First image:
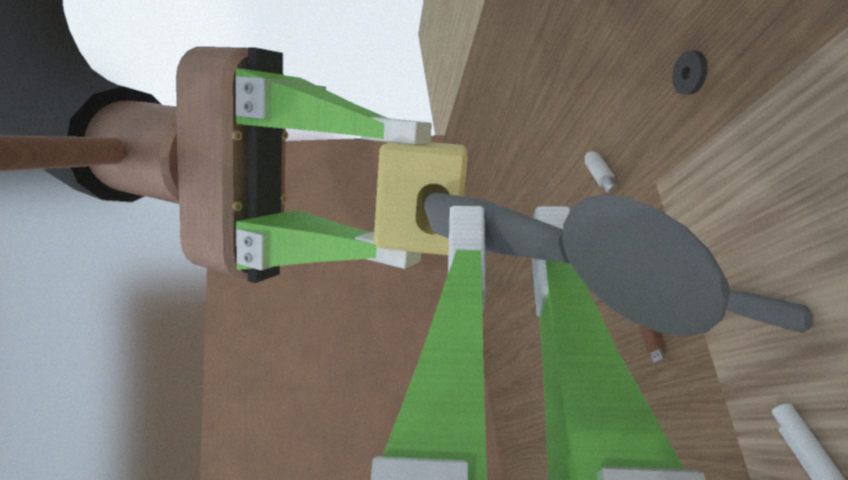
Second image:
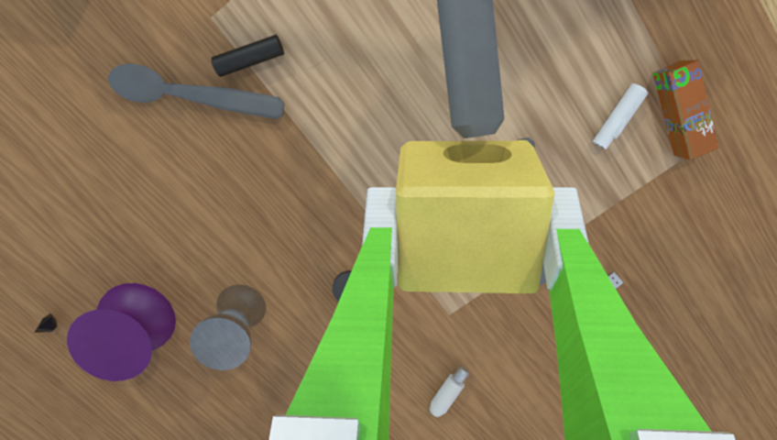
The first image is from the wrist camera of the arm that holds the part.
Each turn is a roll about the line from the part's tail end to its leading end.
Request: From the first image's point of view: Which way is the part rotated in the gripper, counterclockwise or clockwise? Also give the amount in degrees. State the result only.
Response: 20° counterclockwise
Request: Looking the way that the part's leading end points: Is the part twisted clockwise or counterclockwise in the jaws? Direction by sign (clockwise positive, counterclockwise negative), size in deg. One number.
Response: -20
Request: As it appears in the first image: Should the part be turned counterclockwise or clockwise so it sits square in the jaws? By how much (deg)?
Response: 20° clockwise
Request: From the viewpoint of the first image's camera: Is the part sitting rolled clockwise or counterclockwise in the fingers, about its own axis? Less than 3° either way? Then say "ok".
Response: counterclockwise
